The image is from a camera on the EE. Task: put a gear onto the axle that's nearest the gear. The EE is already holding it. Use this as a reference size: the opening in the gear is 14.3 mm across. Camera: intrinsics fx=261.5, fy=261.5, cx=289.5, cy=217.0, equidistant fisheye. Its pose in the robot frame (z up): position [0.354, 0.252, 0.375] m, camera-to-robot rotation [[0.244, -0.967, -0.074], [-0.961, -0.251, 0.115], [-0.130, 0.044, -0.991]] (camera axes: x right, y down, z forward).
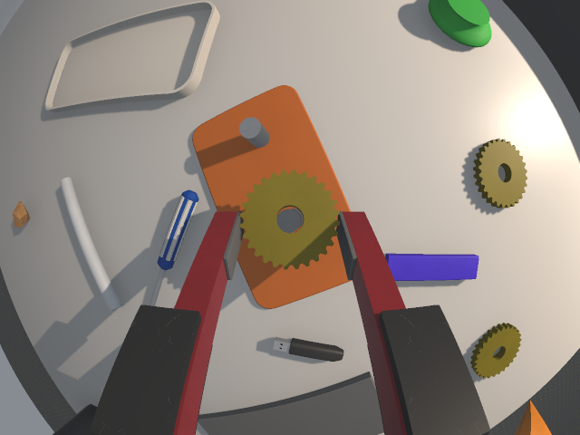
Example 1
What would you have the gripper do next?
Swing the gear's back end 7 degrees left and 5 degrees down in the image, pivoting on its leading end. Shift the gear 1 mm left and 1 mm down in the image. Then push it straight on.

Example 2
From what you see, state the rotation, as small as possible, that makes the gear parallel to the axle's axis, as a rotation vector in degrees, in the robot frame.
[-6, -7, 0]

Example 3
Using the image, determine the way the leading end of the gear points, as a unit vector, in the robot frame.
[-0.12, 0.10, -0.99]

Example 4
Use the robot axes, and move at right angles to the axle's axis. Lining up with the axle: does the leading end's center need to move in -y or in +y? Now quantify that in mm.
1 mm +y

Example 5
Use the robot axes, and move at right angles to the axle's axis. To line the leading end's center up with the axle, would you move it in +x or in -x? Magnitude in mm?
1 mm -x

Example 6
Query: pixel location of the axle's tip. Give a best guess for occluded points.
(288, 220)

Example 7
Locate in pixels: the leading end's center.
(289, 219)

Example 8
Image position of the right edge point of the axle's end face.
(300, 221)

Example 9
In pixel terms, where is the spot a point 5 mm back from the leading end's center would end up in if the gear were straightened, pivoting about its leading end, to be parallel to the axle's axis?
(288, 220)

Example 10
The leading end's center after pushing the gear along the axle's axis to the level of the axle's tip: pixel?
(290, 219)

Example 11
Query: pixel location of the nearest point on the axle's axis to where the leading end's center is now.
(287, 221)
